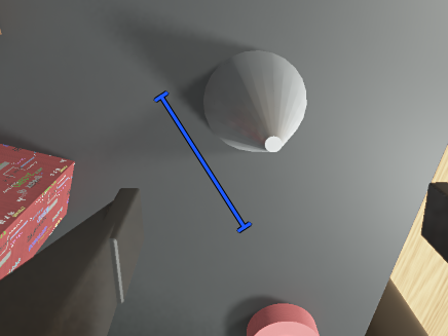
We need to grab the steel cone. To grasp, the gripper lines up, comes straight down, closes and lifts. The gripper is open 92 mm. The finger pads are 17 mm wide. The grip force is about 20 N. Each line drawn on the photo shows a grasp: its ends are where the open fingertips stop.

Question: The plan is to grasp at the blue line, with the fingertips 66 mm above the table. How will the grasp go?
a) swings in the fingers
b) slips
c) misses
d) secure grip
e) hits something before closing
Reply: c
